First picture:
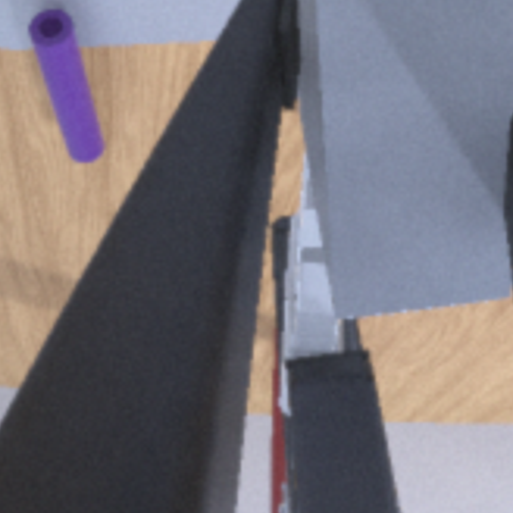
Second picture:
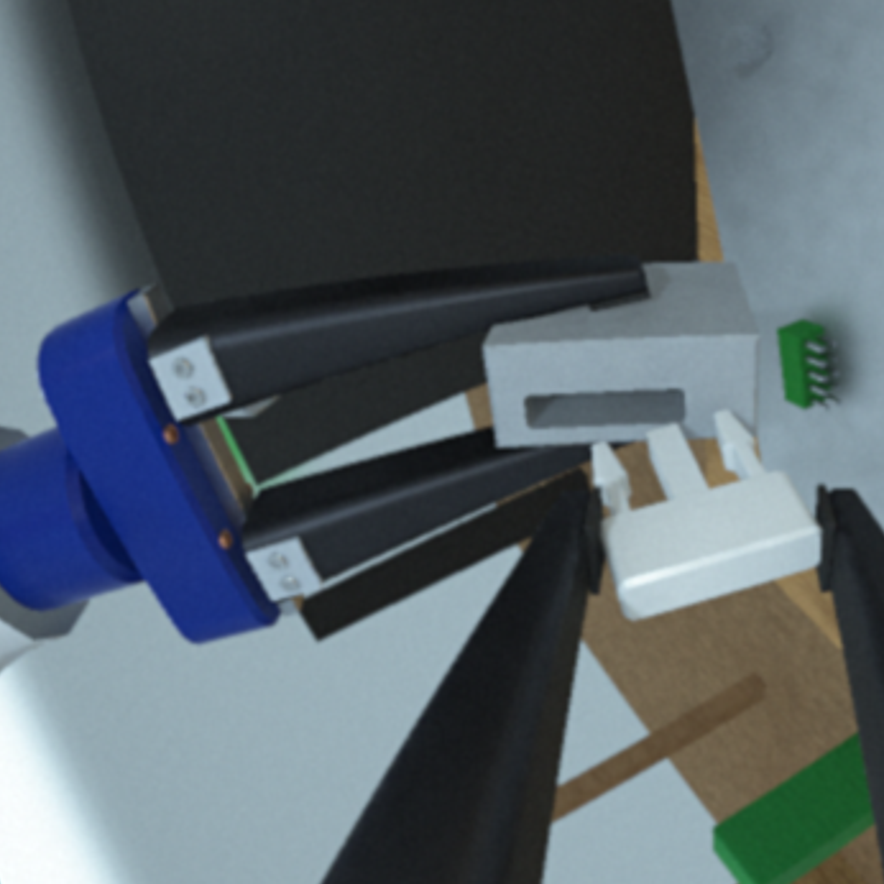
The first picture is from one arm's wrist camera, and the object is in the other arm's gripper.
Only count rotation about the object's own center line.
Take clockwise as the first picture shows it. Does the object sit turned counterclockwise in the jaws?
No
